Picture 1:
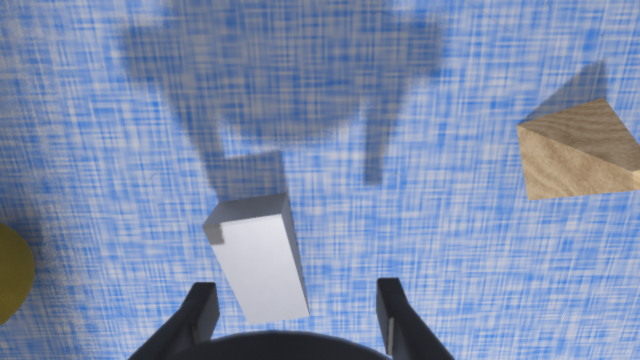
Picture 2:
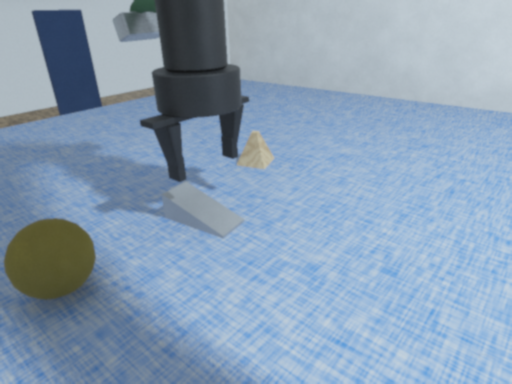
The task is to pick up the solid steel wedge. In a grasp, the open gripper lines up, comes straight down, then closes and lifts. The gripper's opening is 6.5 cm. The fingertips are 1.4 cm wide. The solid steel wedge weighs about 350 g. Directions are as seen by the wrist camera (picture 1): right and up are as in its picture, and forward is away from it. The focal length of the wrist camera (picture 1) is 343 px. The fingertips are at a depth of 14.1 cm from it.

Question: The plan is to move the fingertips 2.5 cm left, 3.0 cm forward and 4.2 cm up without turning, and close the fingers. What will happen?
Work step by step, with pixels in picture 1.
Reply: Open fingertips: (186, 193) and (316, 190)
Their height above the table: 0.8 cm
Way in: clear.
The fingers overlap it by 2.0 cm from their tips.
They only catch its edge, so the first finger pushes it aside.
Answer: A finger catches its edge, and pushes it aside.

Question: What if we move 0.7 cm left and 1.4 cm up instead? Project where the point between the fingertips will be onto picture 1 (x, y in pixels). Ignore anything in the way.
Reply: (279, 262)
